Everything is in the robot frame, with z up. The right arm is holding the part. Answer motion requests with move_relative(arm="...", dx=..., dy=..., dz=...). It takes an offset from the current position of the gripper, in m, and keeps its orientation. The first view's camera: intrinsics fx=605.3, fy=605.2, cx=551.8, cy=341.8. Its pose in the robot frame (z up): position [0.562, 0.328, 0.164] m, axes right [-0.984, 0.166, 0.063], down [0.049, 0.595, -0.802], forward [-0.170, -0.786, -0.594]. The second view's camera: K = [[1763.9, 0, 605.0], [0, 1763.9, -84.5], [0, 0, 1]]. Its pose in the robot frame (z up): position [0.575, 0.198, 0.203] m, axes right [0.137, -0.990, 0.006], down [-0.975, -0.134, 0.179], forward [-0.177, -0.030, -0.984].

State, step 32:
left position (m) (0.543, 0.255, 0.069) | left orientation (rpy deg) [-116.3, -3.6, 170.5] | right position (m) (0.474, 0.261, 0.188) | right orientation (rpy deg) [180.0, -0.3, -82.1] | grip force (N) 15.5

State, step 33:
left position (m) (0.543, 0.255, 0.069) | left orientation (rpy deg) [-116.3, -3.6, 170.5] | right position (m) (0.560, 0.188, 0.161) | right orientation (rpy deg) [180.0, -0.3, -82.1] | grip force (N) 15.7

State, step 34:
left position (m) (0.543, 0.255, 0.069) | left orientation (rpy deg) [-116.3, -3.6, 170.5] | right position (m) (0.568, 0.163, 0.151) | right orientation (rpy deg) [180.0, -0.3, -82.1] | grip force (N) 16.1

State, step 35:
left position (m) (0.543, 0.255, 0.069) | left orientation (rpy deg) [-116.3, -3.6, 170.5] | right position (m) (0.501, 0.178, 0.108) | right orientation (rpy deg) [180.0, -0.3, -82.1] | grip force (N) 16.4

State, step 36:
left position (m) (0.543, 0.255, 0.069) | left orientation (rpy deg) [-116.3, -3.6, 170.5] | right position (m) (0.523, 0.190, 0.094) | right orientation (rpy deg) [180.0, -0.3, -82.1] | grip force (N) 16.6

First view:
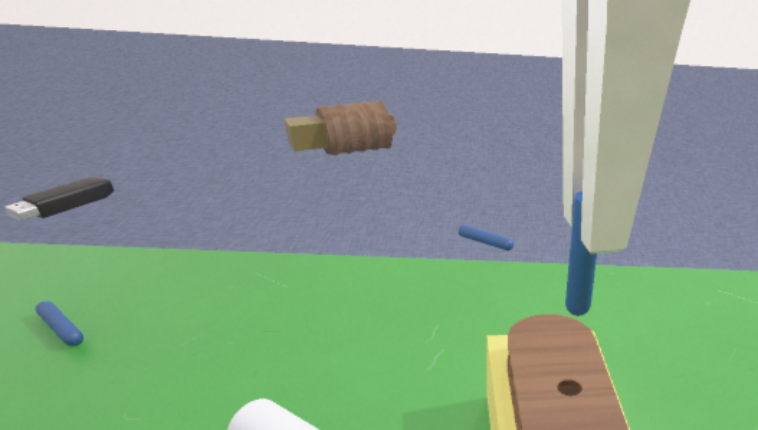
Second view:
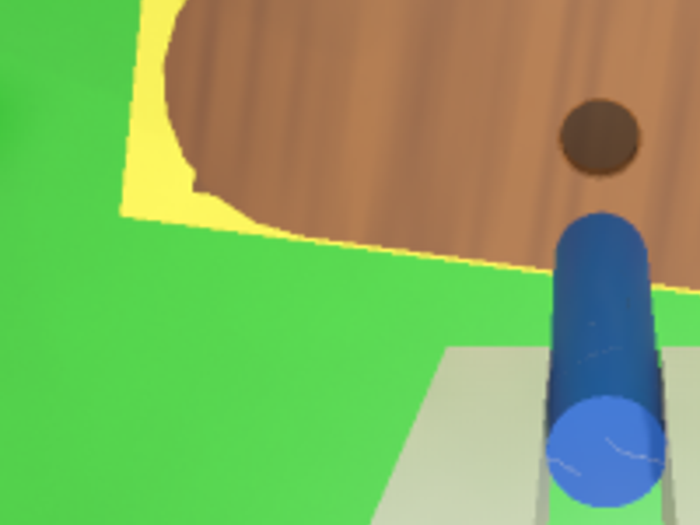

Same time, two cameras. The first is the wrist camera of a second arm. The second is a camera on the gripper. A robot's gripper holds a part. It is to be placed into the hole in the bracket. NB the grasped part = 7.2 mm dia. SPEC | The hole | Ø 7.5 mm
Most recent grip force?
16.6 N
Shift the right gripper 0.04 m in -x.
move_relative(arm="right", dx=-0.040, dy=0.000, dz=0.000)
